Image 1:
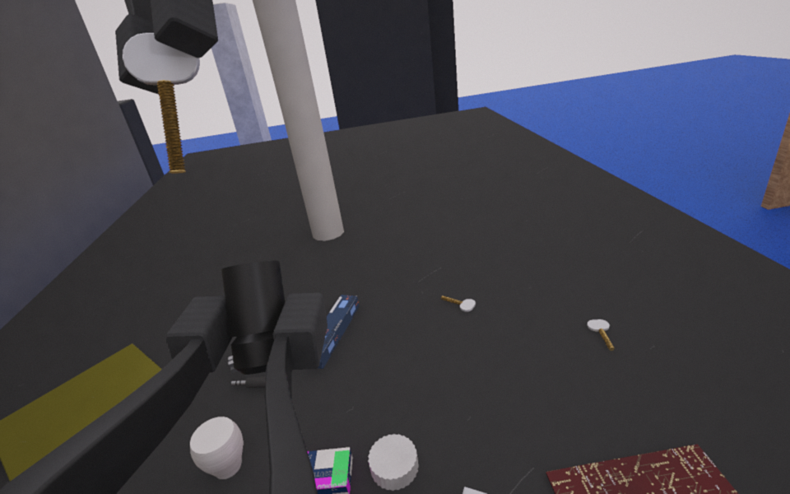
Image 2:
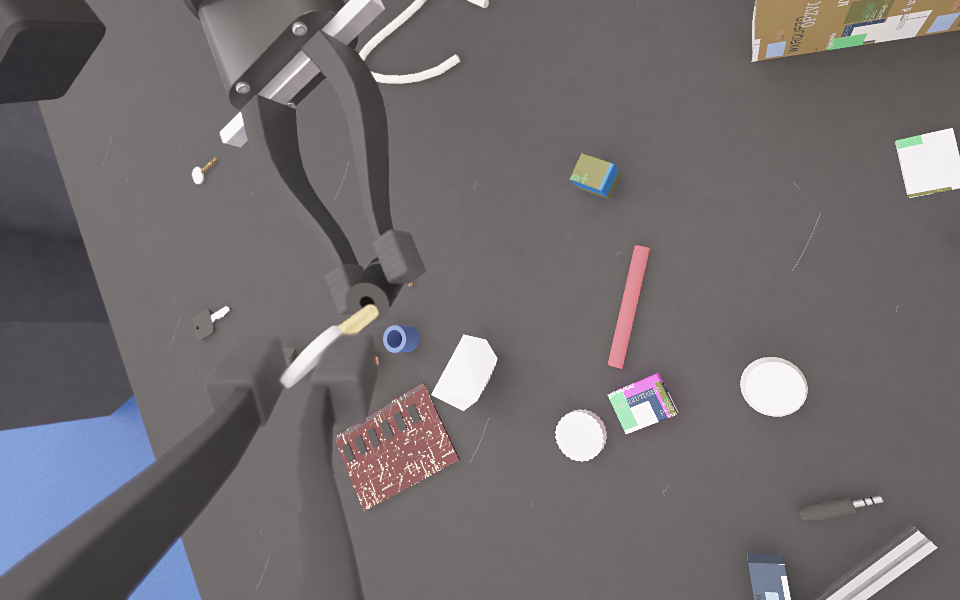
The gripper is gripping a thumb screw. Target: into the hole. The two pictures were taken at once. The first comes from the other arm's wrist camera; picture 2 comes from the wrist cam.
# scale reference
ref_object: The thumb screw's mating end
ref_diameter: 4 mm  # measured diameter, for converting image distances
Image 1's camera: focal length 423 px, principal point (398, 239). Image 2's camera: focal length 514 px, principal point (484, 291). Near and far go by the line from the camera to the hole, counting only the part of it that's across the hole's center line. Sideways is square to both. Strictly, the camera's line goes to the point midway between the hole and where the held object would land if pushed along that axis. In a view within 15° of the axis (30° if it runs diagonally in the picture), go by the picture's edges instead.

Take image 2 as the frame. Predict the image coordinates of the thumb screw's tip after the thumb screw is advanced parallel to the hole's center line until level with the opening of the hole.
(396, 273)
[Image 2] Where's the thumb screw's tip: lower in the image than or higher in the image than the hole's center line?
higher
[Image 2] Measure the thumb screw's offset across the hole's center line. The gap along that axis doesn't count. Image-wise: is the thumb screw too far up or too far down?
Too far up
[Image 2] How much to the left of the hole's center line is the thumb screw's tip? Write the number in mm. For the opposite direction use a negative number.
-10
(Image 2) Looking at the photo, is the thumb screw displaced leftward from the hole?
No
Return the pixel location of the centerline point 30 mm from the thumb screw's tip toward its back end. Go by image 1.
(161, 54)
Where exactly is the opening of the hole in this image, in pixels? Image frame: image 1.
(251, 265)
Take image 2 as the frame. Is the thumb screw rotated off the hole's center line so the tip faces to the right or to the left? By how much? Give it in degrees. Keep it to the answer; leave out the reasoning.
right, 9°
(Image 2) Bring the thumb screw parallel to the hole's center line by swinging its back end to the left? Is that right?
no
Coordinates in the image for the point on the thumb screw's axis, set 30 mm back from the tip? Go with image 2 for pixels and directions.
(308, 359)
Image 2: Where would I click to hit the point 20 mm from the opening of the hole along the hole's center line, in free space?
(346, 332)
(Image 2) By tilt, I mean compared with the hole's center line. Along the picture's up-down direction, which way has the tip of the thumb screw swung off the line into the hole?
Downward
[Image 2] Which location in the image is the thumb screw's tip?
(371, 311)
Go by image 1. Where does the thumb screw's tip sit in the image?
(177, 172)
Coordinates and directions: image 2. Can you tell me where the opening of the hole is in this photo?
(367, 303)
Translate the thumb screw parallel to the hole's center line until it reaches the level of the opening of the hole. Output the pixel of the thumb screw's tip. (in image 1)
(189, 274)
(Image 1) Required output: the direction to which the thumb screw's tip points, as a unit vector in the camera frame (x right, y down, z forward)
[0.09, 0.99, 0.08]
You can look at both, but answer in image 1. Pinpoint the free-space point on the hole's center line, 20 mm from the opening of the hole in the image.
(241, 191)
